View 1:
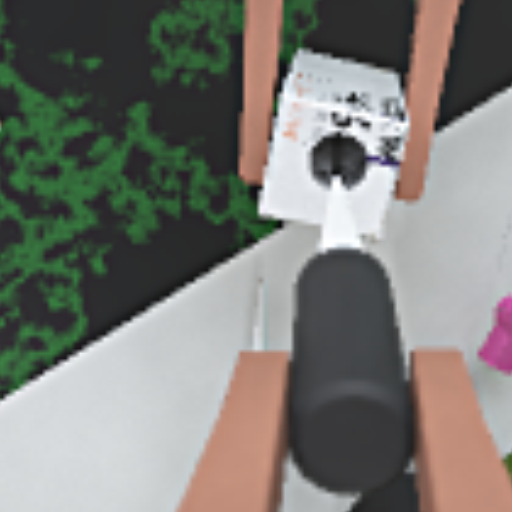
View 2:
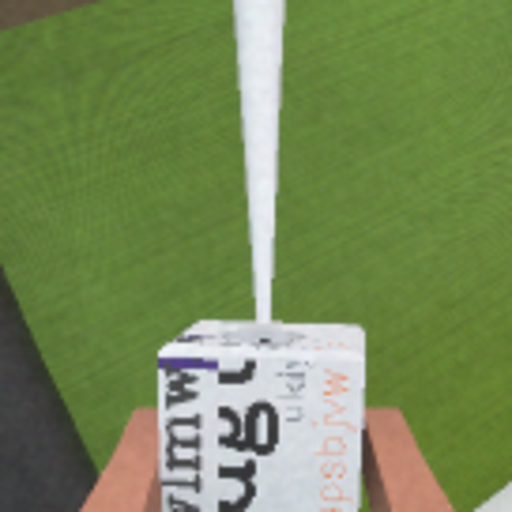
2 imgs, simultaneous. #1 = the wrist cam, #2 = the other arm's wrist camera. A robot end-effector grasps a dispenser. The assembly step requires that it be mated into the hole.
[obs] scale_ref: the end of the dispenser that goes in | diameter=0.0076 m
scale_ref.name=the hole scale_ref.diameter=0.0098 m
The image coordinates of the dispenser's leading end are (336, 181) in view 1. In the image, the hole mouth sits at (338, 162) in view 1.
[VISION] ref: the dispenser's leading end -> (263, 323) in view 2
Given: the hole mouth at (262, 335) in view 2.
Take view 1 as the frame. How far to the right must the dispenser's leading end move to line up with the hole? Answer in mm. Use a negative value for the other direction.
0.4
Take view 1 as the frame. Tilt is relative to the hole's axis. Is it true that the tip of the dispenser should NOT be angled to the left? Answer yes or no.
yes
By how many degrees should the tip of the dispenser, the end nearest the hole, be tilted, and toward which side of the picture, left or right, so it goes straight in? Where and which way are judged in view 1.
2° to the right
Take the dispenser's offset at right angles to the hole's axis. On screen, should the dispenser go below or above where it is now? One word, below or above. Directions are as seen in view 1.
above
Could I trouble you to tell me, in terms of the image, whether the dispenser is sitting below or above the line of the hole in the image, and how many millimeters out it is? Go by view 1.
Below, 2.9 mm
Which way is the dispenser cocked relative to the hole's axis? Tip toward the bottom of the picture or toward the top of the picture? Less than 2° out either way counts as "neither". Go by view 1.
neither
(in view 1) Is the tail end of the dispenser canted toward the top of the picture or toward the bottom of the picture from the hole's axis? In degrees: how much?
1° down
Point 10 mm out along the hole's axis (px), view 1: (338, 176)
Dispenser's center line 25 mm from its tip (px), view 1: (339, 223)
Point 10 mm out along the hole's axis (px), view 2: (264, 245)
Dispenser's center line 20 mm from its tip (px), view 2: (260, 142)
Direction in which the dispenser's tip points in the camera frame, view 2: [0.01, 0.97, 0.25]
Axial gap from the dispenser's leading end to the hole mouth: 1.0 mm
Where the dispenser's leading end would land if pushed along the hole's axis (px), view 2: (263, 331)
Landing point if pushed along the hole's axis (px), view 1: (336, 179)
